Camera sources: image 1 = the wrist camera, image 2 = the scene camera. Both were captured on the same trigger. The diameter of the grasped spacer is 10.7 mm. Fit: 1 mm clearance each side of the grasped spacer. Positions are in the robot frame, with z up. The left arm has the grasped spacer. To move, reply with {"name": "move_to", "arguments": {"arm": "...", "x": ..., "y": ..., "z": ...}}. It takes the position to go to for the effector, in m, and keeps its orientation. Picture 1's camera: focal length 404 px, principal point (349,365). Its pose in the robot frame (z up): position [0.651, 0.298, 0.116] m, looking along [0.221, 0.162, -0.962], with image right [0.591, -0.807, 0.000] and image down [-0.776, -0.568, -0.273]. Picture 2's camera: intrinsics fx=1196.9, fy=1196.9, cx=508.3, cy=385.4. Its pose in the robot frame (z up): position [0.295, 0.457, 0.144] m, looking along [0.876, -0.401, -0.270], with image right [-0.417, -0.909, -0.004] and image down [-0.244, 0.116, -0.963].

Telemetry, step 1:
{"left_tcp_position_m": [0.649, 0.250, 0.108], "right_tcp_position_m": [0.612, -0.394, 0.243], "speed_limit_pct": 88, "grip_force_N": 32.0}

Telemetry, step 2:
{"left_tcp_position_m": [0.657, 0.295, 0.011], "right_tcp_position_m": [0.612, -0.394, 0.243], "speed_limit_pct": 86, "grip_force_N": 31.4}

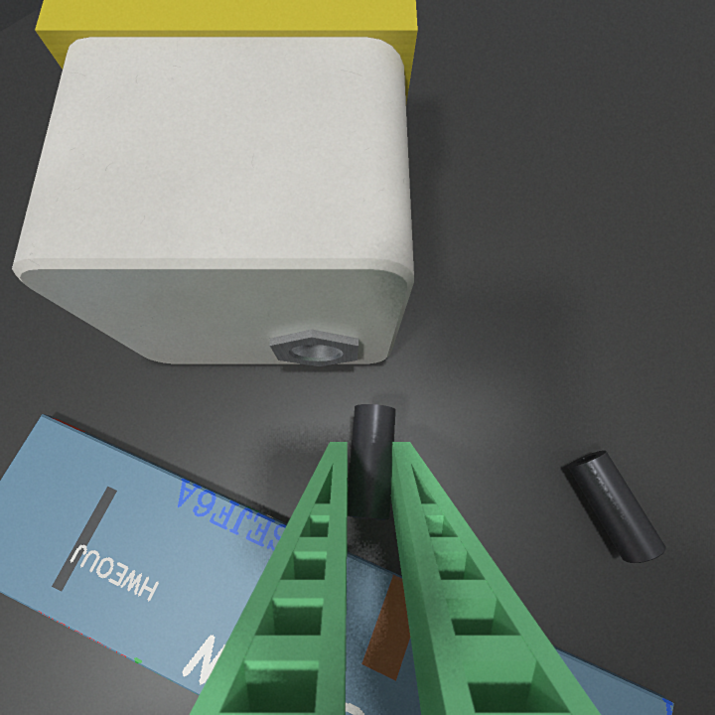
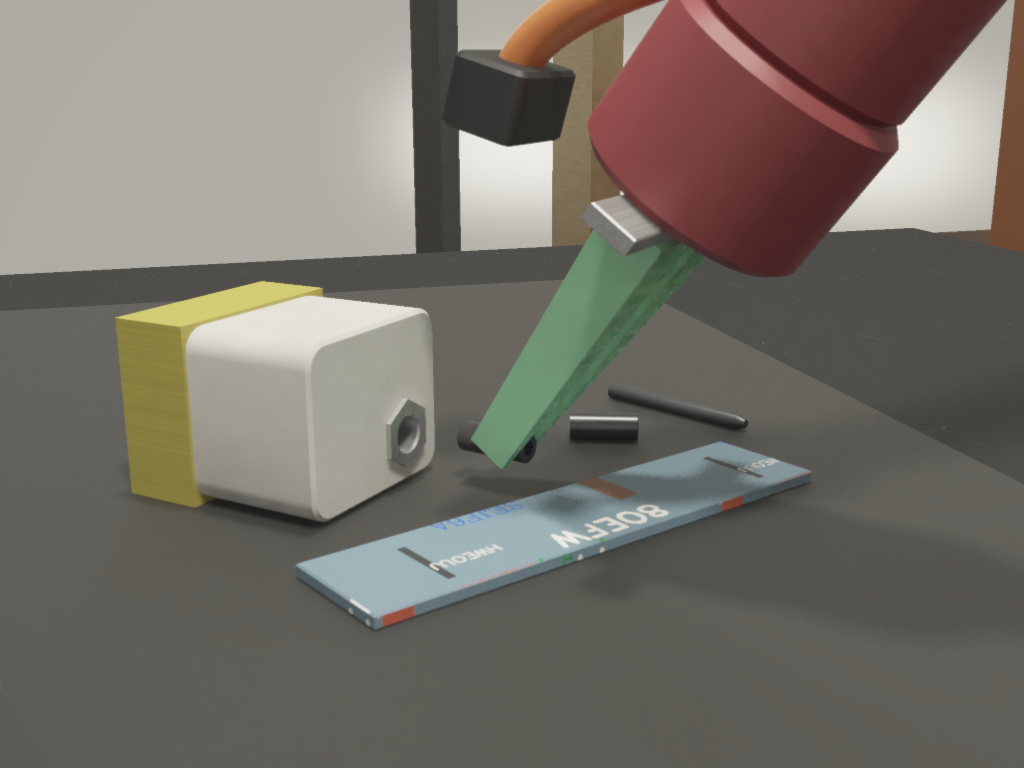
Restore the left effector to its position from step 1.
{"name": "move_to", "arguments": {"arm": "left", "x": 0.649, "y": 0.250, "z": 0.108}}
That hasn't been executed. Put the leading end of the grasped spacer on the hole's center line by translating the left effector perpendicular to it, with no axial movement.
{"name": "move_to", "arguments": {"arm": "left", "x": 0.648, "y": 0.307, "z": 0.014}}
